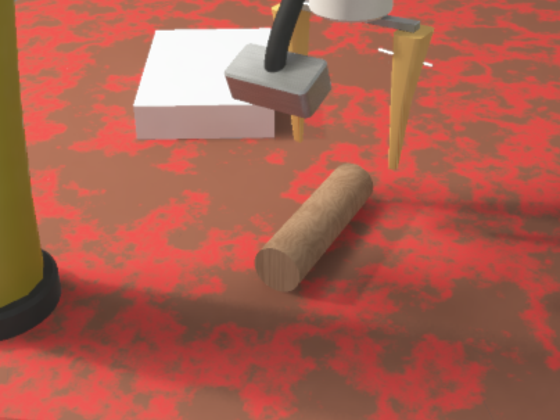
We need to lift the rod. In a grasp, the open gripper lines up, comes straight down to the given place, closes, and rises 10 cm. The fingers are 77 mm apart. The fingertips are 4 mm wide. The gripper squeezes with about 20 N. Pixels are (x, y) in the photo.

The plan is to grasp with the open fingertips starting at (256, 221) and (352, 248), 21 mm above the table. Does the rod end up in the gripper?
Yes
